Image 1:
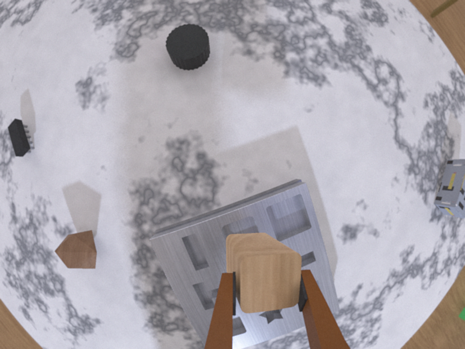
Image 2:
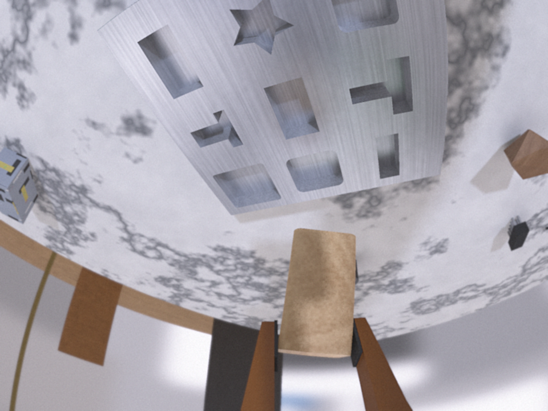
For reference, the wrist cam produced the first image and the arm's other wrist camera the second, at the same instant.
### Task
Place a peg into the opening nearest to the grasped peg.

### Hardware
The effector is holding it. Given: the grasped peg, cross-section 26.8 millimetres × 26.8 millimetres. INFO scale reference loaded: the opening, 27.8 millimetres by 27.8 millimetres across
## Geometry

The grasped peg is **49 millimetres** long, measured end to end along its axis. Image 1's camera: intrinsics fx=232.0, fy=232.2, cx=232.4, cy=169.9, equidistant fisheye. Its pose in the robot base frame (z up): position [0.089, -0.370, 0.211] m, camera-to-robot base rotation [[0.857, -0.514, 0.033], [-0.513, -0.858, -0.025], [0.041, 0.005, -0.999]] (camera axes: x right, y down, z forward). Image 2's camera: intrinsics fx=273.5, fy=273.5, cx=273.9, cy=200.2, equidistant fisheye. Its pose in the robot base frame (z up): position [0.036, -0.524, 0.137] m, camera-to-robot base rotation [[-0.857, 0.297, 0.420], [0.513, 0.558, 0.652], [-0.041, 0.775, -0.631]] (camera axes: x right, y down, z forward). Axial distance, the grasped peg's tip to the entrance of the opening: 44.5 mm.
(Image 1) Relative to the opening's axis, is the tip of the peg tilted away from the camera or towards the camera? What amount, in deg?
away, 3°
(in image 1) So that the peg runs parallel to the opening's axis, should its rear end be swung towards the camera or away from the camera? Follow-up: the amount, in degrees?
away, 3°
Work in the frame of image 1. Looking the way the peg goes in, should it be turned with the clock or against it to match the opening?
Against it
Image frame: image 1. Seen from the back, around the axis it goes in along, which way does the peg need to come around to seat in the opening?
Counterclockwise
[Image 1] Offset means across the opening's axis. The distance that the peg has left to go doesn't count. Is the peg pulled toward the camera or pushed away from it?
pulled
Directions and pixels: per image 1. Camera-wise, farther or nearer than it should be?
Nearer
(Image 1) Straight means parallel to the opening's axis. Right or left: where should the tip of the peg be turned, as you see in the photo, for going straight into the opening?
right
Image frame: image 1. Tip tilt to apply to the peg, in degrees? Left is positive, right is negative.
-7°
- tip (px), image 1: [247, 254]
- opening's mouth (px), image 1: [242, 236]
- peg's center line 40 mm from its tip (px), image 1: [265, 276]
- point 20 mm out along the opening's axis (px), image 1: [244, 244]
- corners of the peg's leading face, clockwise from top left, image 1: [225, 234], [268, 232], [268, 272], [226, 275]
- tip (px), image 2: [321, 244]
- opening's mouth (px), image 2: [315, 172]
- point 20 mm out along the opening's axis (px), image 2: [318, 200]
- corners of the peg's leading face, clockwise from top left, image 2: [294, 227], [357, 234], [344, 258], [291, 252]
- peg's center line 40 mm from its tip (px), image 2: [313, 332]
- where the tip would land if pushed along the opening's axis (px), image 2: [316, 174]
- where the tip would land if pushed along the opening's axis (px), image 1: [242, 234]
